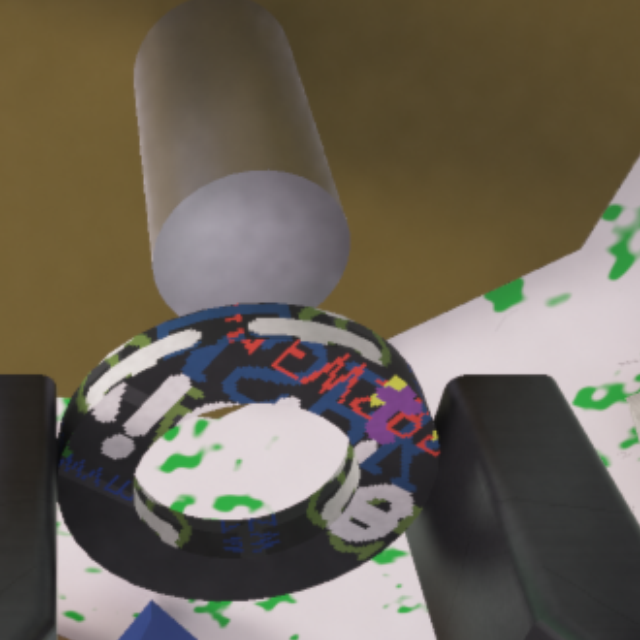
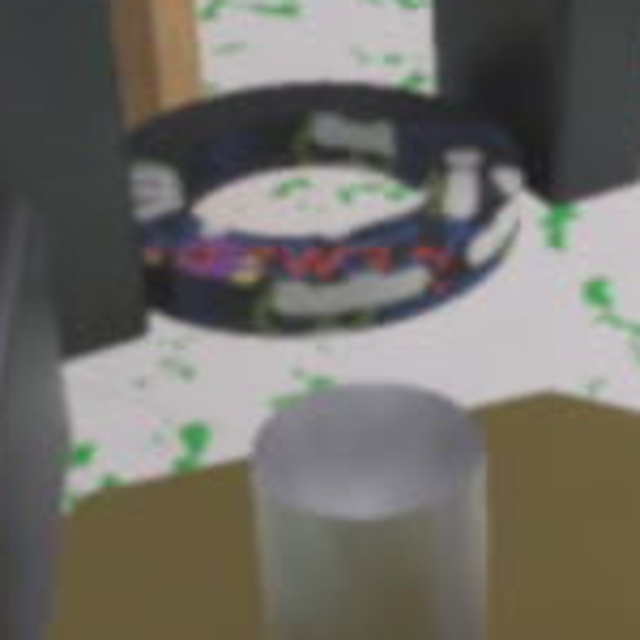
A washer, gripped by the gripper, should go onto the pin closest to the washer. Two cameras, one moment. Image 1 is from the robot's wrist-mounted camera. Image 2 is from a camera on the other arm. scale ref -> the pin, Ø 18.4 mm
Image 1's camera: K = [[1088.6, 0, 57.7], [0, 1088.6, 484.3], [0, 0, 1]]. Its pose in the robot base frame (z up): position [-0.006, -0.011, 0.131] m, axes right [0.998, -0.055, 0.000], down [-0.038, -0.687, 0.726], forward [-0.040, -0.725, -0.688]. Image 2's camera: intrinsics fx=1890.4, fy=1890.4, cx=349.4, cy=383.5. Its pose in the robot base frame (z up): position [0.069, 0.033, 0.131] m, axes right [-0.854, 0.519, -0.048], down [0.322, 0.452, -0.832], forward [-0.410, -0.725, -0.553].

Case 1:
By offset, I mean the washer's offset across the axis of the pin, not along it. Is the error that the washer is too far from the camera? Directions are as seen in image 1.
Yes

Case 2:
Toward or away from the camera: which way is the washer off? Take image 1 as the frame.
Away from the camera
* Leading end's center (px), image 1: (238, 447)
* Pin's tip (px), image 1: (250, 258)
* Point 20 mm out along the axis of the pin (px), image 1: (280, 401)
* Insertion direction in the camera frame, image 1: [0.00, -0.73, 0.69]
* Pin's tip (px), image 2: (367, 446)
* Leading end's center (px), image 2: (306, 227)
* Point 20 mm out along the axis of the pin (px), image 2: (355, 221)
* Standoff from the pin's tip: 13.9 mm
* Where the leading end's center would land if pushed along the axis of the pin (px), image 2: (316, 374)
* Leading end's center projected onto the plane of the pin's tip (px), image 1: (222, 351)

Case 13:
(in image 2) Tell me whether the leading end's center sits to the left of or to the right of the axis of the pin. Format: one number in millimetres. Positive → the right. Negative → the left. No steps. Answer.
-3.7

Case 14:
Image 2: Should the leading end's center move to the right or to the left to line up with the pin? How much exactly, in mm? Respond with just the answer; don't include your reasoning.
Right, 3.7 mm

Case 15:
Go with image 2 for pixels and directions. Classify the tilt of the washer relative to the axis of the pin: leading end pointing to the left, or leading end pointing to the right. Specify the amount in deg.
0°
